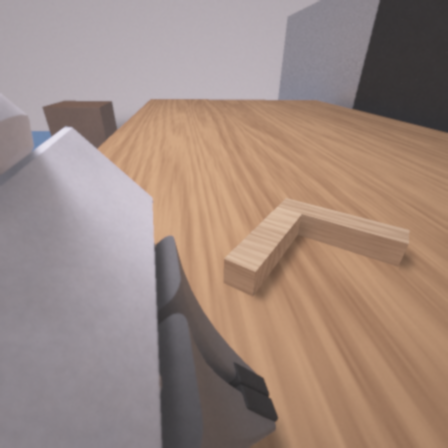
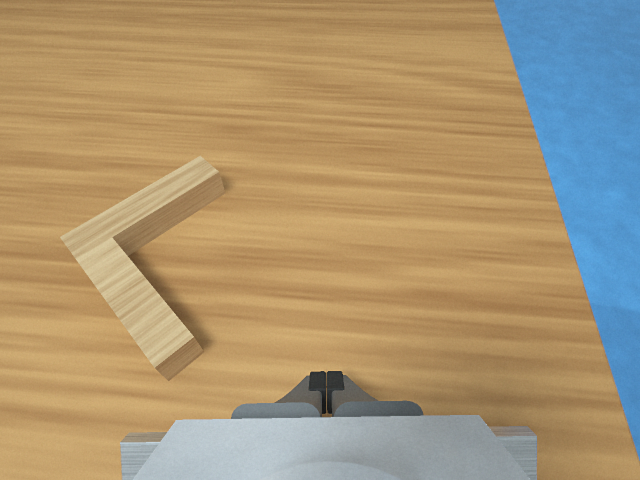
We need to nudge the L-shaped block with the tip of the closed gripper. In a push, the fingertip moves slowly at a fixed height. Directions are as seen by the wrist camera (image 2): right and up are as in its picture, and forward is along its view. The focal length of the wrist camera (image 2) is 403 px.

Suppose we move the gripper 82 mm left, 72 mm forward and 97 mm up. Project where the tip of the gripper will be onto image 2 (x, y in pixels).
(187, 176)

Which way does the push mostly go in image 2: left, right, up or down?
up

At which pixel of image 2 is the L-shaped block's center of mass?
(145, 252)

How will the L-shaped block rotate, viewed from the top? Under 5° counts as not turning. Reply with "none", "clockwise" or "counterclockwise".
counterclockwise

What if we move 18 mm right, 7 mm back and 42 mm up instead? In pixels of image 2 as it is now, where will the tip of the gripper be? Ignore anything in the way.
(371, 281)

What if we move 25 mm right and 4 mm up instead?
(387, 373)
